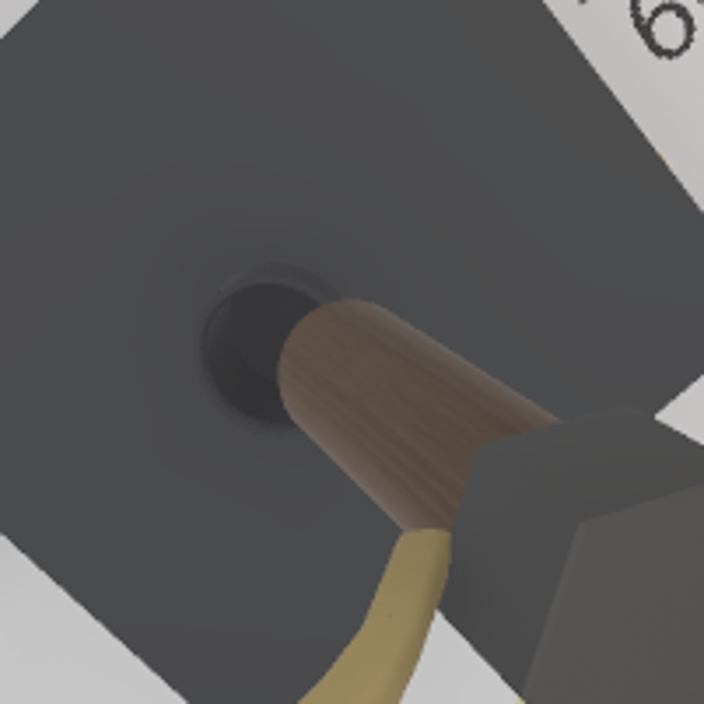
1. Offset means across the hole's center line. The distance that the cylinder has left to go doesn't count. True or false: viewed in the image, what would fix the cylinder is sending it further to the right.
False

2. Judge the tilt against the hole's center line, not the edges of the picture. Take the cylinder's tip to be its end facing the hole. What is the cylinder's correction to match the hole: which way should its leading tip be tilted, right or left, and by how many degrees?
Right, 19.4 degrees

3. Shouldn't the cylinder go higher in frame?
No

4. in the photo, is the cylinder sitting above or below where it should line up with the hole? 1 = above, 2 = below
1

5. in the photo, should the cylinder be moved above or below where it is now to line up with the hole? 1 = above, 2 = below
2

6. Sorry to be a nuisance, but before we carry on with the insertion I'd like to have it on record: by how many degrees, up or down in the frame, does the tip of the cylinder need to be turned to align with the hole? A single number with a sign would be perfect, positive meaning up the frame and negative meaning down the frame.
-2.0°

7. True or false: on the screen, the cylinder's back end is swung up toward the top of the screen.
False
